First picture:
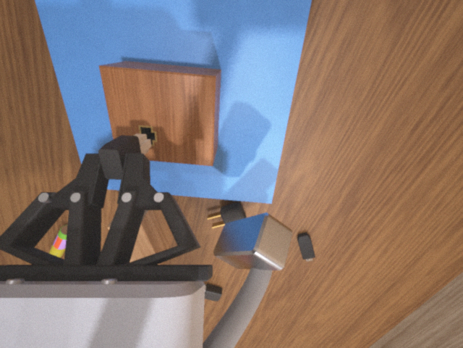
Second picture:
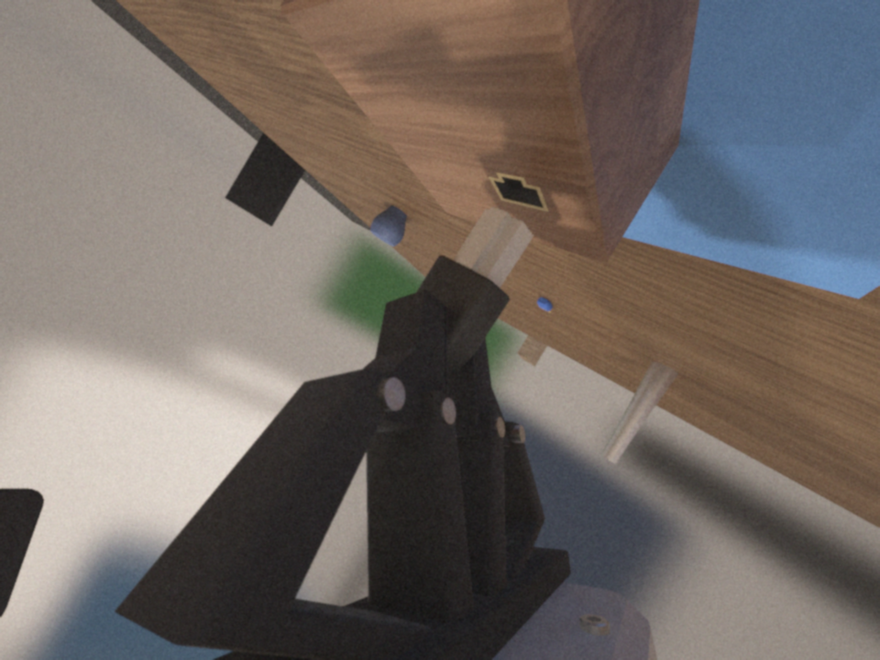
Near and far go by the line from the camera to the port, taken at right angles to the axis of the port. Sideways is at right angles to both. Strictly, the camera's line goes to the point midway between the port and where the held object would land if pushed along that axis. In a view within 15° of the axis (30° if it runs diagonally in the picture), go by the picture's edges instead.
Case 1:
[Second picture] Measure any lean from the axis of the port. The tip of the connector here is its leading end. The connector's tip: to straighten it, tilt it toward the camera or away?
Away, by 4°.
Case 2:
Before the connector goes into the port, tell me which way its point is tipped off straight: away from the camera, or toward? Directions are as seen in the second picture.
Toward
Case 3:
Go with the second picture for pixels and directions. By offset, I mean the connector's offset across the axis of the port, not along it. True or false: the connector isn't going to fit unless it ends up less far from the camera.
False
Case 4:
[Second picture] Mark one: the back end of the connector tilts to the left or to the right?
left
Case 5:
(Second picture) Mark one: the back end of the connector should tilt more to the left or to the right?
right
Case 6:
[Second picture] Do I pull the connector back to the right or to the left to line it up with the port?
left
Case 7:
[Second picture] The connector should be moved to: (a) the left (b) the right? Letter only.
a
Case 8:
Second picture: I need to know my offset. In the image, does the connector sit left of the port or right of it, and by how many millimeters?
Right of it, 1.6 mm
